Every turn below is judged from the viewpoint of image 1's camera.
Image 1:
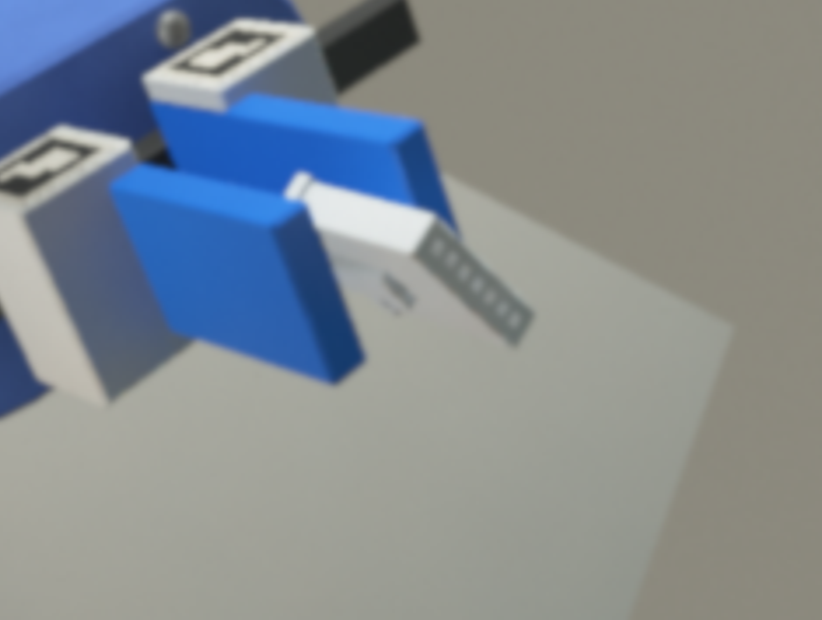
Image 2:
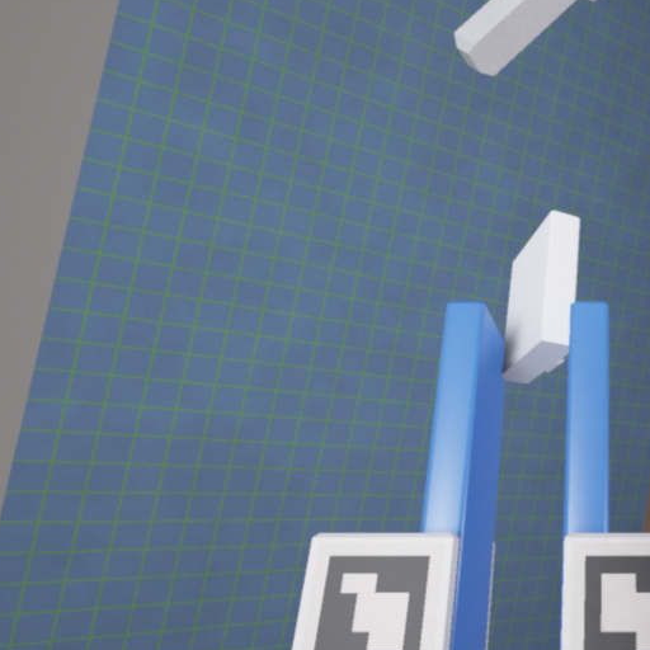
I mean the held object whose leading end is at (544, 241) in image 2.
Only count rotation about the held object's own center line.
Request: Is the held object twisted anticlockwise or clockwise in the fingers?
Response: Anticlockwise
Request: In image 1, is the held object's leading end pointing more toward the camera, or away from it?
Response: Toward
